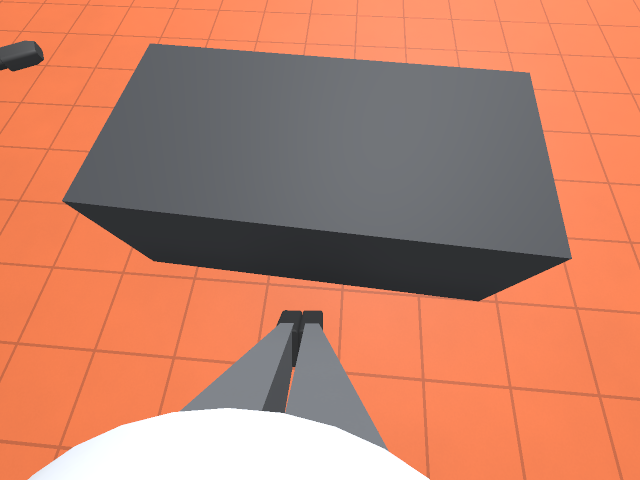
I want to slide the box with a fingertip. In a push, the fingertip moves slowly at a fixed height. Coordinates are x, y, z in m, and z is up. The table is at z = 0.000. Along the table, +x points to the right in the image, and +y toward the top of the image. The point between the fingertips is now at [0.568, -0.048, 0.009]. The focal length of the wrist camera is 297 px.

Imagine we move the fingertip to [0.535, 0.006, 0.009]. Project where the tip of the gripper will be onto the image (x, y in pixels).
[245, 226]

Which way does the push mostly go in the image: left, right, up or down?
up

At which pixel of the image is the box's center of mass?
[320, 177]

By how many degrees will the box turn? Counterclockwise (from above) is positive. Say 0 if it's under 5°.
-19

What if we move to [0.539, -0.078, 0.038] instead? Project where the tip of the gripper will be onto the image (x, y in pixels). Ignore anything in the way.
[214, 401]
